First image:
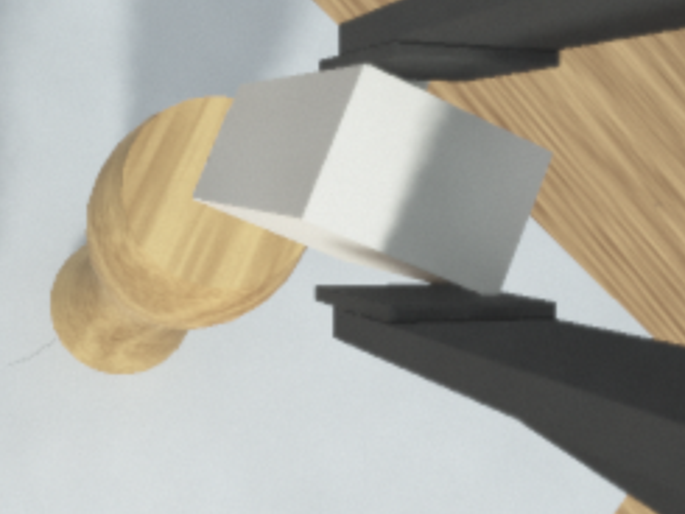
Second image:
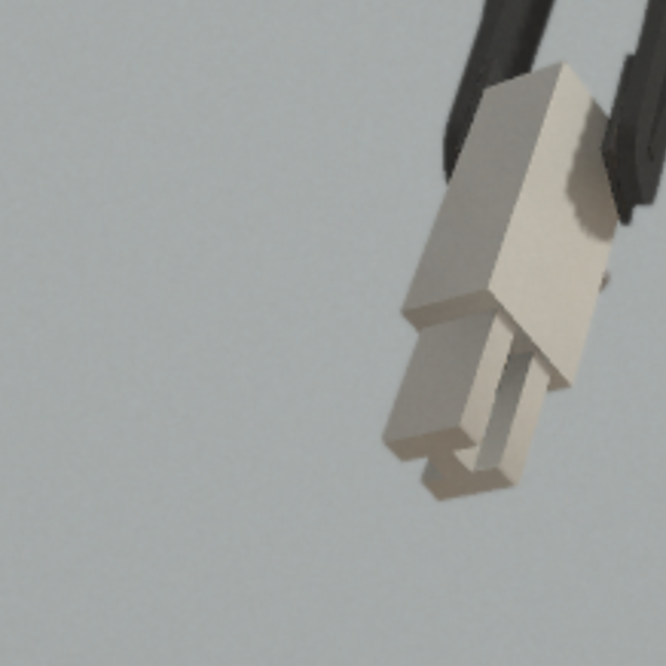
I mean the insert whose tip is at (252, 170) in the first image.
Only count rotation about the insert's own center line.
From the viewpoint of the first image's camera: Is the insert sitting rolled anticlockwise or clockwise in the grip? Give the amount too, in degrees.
22° clockwise
